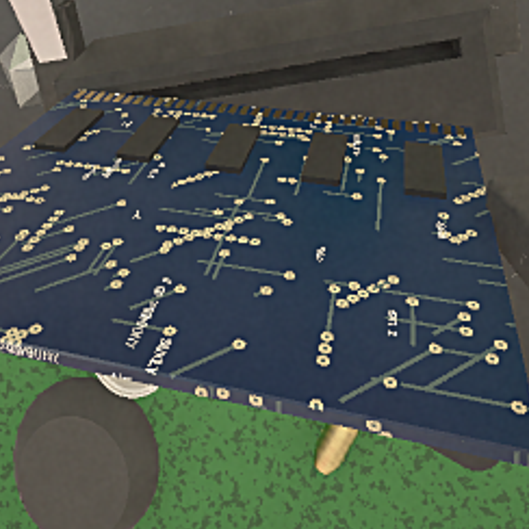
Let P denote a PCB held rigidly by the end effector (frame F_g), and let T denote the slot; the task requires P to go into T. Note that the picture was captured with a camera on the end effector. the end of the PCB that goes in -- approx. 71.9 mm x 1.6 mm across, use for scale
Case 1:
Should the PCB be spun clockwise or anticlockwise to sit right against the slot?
anticlockwise
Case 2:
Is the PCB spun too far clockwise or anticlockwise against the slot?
clockwise
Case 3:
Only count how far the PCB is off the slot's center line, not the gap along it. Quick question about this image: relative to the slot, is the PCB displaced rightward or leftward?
It's displaced leftward.
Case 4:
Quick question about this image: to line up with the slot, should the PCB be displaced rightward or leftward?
It should be displaced rightward.
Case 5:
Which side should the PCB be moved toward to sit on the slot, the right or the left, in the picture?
right
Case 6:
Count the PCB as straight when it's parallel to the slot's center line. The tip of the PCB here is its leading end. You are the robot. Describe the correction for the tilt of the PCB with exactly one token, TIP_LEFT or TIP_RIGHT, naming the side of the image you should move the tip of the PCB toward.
TIP_LEFT
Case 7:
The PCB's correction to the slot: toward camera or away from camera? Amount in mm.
Toward camera, 3.1 mm.
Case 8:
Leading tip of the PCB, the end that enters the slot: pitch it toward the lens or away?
Away
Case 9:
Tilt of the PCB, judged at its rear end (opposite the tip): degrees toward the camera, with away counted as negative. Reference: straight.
-3°
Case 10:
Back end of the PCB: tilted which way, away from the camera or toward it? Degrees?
Away from the camera, 3°
